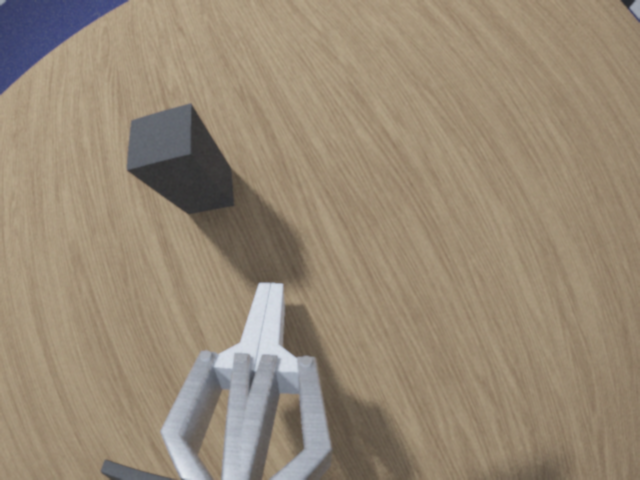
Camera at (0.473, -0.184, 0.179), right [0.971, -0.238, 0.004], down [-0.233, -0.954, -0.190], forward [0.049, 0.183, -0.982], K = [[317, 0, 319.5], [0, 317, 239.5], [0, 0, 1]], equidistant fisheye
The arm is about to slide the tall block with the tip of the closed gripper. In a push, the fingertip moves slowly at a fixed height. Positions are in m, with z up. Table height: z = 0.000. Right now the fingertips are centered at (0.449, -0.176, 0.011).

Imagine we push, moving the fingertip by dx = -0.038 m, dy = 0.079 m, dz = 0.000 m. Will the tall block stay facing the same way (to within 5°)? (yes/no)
no
